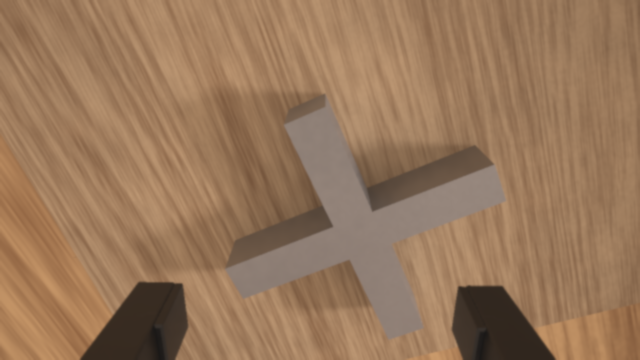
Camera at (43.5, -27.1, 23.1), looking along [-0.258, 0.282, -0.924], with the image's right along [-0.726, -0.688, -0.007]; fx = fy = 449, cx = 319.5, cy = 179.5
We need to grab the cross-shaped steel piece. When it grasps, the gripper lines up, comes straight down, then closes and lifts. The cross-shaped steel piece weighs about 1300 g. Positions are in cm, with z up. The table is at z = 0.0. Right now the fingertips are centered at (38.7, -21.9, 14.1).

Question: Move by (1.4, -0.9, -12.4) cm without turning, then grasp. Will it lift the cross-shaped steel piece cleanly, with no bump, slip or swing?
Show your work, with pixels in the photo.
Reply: Open fingertips: (246, 115) and (381, 116)
Their height above the table: 1.6 cm
Way in: clear.
The fingers overlap it by 1.4 cm from their tips.
Width at the pads: 2.5 cm
Once gripped, the pads press on it about 10° from head-on.
Weight: about 1300 g
Center of mass: (358, 222), 6.5 cm horizontally from the middle of where it's gripped
That's more twist than the pads can resist.
Answer: No

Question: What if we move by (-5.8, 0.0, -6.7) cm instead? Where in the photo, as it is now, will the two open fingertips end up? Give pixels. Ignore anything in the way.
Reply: (343, 281) and (501, 282)
